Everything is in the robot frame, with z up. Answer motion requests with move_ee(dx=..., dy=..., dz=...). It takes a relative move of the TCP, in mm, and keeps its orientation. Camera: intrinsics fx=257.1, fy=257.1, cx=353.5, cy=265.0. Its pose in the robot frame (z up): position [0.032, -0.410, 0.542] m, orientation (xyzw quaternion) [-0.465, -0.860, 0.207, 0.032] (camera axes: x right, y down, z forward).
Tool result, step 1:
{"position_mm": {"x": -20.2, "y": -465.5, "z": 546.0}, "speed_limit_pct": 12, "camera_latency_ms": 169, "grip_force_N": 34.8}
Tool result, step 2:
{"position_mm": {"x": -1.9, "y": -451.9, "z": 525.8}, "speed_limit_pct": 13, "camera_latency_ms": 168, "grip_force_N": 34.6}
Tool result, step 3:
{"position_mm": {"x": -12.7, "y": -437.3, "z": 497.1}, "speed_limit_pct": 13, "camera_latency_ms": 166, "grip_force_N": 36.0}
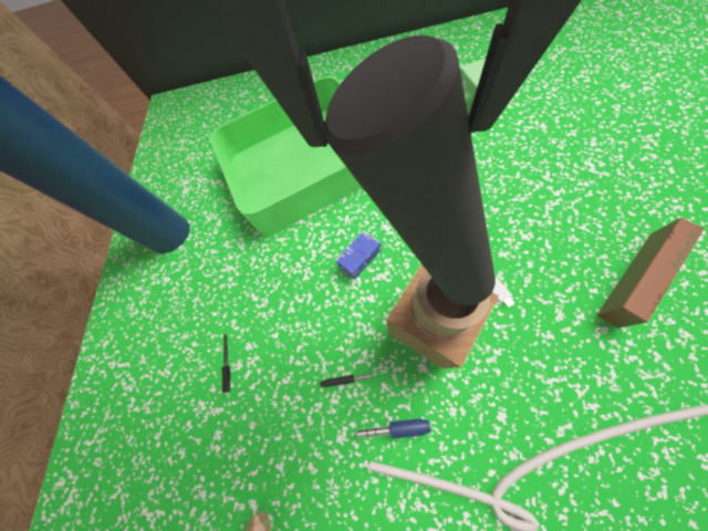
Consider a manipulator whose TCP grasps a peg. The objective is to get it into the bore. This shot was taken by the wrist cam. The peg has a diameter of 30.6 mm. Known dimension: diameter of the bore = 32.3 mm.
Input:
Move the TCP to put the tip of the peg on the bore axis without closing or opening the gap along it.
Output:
move_ee(dx=8.7, dy=-3.6, dz=0.0)

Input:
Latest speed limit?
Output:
13%

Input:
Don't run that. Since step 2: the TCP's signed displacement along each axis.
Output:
{"x": -10.8, "y": 14.6, "z": -28.7}
